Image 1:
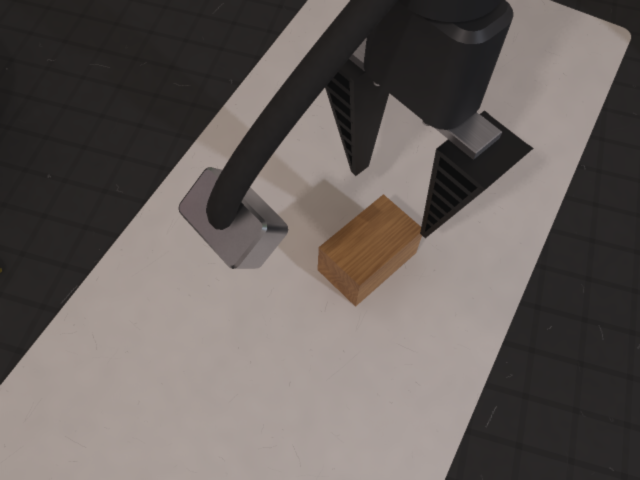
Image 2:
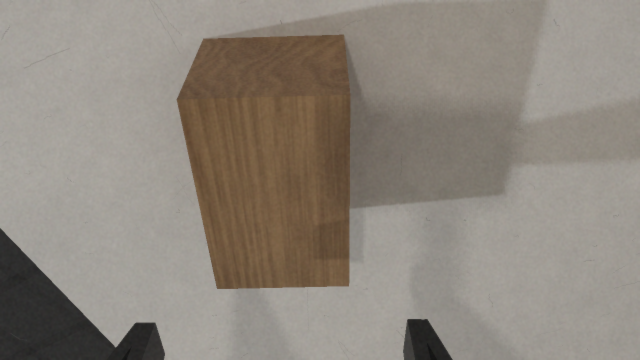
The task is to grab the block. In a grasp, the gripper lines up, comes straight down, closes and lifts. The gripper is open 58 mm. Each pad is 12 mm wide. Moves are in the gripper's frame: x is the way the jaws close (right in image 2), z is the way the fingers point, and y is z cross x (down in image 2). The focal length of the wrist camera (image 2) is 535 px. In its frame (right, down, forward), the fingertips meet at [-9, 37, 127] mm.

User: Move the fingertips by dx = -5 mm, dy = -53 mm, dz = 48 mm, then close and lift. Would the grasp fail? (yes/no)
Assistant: no
